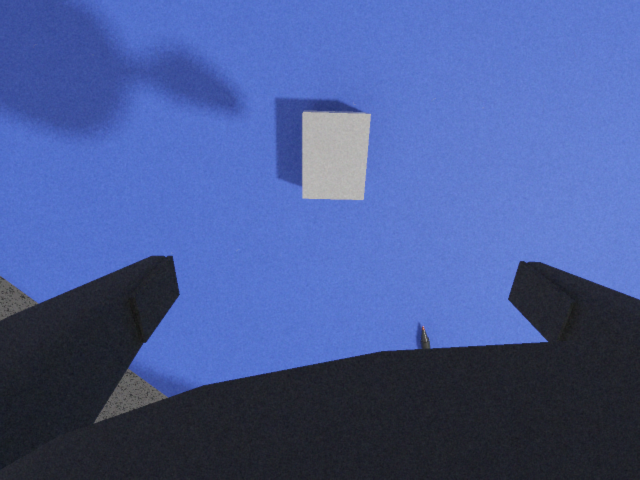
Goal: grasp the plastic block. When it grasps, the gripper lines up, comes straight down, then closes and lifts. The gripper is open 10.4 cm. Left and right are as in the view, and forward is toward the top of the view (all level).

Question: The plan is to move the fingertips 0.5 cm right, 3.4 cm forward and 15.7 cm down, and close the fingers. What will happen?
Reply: It's held firmly, and lifts cleanly.
